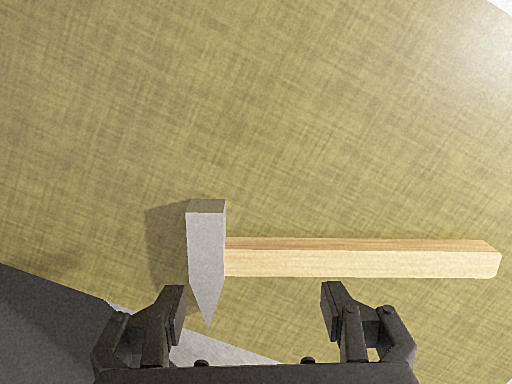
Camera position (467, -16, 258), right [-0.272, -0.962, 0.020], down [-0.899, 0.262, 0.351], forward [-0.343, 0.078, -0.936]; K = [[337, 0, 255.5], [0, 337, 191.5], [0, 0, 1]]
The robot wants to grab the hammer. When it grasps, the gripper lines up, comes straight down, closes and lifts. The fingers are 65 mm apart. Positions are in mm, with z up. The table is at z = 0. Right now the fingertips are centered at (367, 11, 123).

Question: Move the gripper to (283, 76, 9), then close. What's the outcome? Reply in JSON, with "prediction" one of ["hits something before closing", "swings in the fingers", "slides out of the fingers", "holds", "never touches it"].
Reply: {"prediction": "swings in the fingers"}

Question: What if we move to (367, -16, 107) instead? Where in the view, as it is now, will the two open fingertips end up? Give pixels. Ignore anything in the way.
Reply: (241, 263) and (365, 261)

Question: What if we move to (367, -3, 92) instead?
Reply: (218, 256) and (333, 253)

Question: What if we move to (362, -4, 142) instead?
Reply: (215, 325) and (365, 321)

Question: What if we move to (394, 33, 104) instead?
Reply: (134, 240) and (261, 238)
